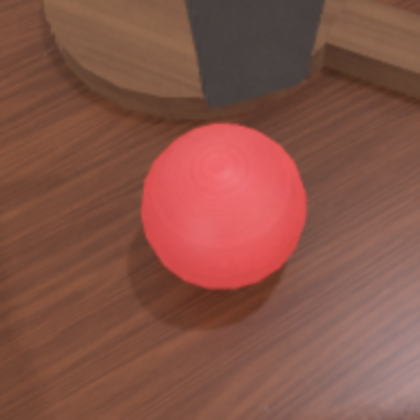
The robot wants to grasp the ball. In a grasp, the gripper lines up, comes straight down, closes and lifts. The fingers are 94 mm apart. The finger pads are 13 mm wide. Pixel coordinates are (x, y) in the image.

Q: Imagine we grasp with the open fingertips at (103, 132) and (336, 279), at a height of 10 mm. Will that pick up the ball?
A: Yes
